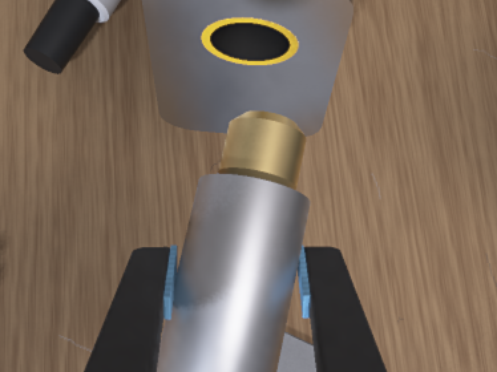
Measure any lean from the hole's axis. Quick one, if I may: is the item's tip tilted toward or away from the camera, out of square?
Toward

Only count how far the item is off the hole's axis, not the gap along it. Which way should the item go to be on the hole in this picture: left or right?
left

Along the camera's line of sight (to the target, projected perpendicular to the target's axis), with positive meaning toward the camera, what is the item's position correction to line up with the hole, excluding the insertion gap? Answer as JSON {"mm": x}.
{"mm": 3.6}

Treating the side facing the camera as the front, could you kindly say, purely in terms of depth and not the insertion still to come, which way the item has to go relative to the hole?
Toward the front

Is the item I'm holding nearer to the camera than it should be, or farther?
It's farther than it should be.

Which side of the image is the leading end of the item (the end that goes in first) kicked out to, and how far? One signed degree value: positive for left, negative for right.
-7.7°

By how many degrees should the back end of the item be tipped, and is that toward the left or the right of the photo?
7.7°, toward the right.
